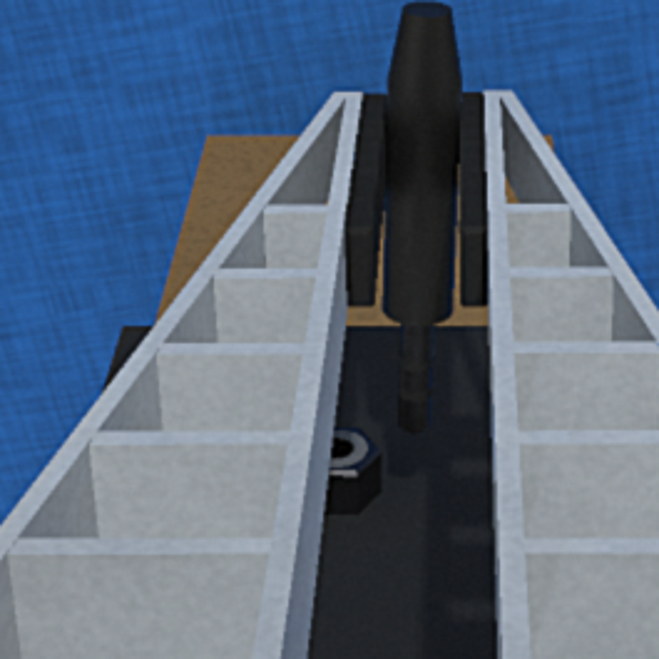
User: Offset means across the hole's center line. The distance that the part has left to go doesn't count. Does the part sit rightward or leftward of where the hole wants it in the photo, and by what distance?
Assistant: Rightward, 8.4 mm

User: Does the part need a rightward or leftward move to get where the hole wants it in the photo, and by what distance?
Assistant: Leftward, 8.4 mm

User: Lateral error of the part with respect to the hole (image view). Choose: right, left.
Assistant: Right

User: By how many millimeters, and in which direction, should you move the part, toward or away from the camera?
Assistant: 8.4 mm away from the camera

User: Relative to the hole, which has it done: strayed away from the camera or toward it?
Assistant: toward

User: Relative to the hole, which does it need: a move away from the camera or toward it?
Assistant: away

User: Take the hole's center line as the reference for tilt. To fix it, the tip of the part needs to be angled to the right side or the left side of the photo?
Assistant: It needs to be angled to the right side.

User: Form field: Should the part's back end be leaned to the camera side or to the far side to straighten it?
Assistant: The back end should be leaned 3° to the camera side.

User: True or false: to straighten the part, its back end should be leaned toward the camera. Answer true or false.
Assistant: true
